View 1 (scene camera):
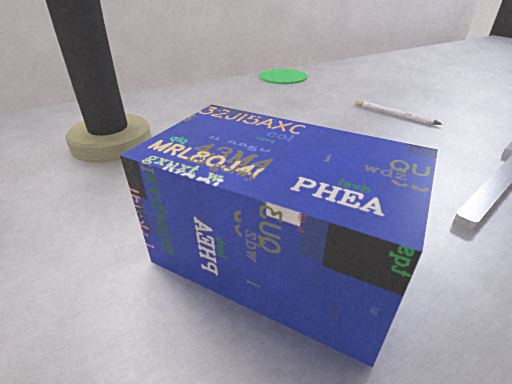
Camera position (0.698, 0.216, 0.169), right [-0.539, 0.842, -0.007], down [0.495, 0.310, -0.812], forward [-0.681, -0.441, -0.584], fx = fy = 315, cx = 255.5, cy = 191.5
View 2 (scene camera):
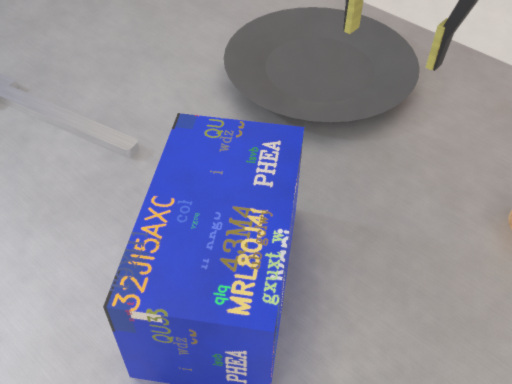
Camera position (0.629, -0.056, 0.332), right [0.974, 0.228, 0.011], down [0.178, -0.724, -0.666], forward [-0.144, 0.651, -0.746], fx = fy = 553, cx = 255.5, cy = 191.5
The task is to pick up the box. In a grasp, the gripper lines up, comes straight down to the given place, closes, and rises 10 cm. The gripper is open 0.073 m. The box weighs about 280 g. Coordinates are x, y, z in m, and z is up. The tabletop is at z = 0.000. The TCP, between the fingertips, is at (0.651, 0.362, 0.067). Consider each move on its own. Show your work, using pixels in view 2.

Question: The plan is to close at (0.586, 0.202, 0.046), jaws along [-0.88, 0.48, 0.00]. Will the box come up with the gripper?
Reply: Open fingertips: (237, 161) and (317, 213)
Their height above the table: 0.046 m
Way in: a finger hits the box at (224, 121).
Answer: No.

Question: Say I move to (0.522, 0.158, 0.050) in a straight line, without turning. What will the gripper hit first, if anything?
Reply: Path of the gripper's tip: (390, 46) to (167, 213)
Height above the table: 0.067 m to 0.050 m
After 0.150 m, a finger hits the box at (302, 138).
Answer: The box

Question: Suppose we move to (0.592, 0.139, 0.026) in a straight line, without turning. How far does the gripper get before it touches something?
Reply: Path of the gripper's tip: (390, 46) to (264, 277)
Height above the table: 0.067 m to 0.026 m
After 0.159 m, a finger hits the box at (267, 132).
Answer: About 0.159 m
